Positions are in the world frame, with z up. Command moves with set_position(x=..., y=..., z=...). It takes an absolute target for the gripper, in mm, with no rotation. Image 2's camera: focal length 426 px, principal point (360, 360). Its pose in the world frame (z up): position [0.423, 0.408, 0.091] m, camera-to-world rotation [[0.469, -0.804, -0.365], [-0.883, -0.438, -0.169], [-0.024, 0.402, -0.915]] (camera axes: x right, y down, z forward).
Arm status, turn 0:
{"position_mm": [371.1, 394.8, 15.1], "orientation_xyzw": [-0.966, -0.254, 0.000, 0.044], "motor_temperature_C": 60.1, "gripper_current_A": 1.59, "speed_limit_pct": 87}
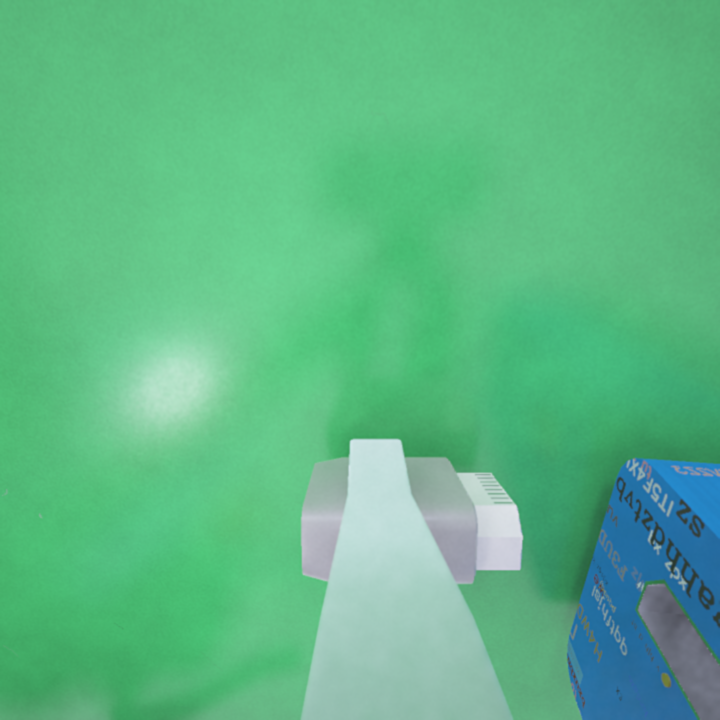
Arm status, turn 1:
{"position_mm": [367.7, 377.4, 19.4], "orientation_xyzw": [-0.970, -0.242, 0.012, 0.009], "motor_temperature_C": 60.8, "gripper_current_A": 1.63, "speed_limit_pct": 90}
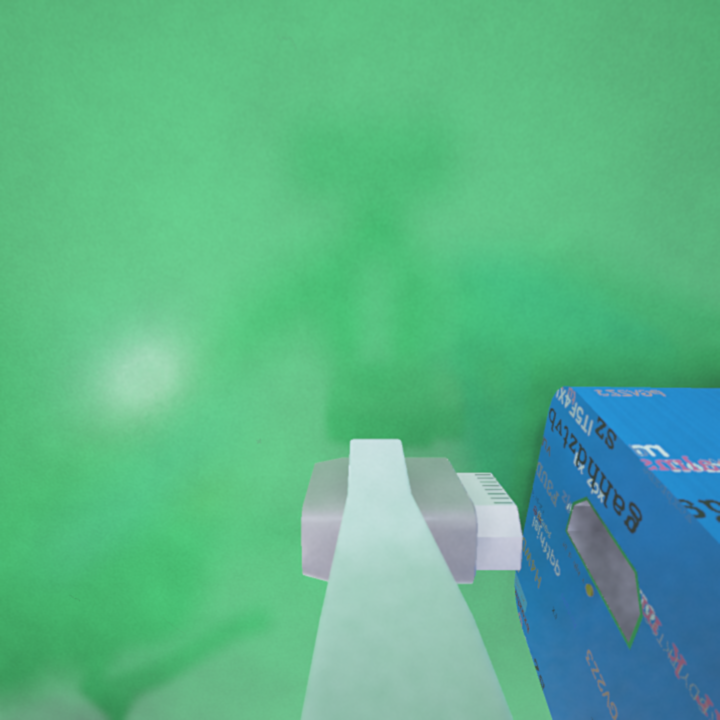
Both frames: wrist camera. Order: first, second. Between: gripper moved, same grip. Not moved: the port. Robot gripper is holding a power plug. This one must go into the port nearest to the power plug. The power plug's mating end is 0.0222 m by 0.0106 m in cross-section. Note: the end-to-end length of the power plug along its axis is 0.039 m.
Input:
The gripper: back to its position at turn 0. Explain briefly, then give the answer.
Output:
Now at [367.7, 377.4, 19.4]
Move by [3.4, 17.4, -4.3]
x: 367.7 + 3.4 = 371.1
y: 377.4 + 17.4 = 394.8
z: 19.4 - 4.3 = 15.1
Answer: set_position(x=371.1, y=394.8, z=15.1)

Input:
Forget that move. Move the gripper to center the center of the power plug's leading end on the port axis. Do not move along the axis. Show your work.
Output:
Now at [367.7, 377.4, 19.4]
Move by [2.1, 1.1, 12.9]
x: 367.7 + 2.1 = 369.8
y: 377.4 + 1.1 = 378.5
z: 19.4 + 12.9 = 32.3
Answer: set_position(x=369.8, y=378.5, z=32.3)
